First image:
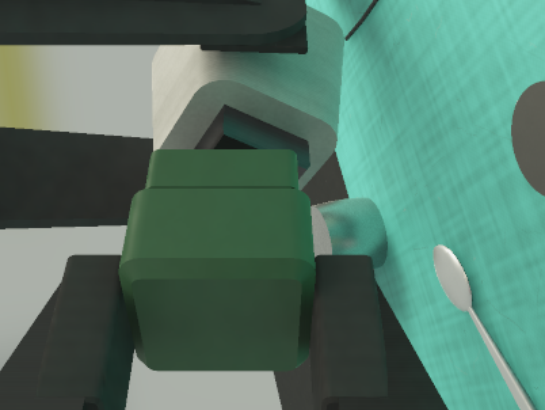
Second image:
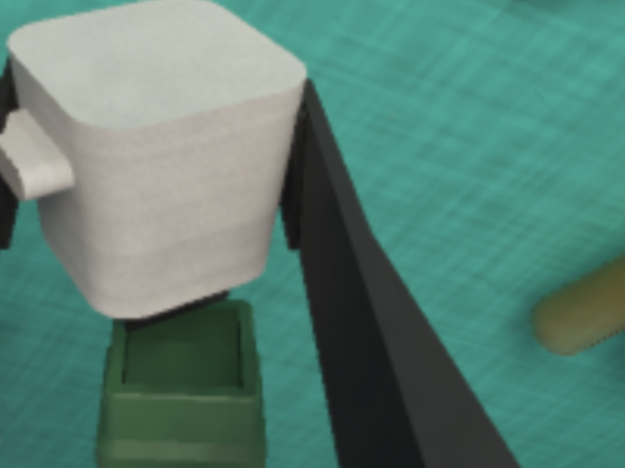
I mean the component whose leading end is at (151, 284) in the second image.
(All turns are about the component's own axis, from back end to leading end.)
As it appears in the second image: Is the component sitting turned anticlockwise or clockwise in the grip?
Anticlockwise
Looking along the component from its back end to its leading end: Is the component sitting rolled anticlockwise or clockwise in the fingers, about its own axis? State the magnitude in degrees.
Anticlockwise, 27°
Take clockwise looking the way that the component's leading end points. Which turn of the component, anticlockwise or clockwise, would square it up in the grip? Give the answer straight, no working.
Clockwise
